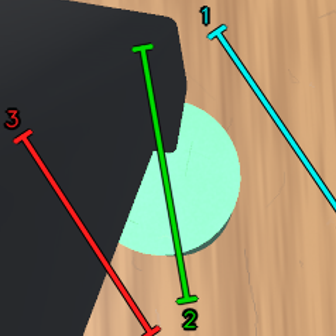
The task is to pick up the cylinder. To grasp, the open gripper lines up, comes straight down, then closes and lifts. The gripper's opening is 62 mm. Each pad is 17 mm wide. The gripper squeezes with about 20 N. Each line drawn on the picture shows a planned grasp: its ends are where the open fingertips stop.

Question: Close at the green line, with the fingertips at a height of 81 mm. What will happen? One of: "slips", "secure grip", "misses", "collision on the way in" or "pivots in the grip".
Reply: secure grip
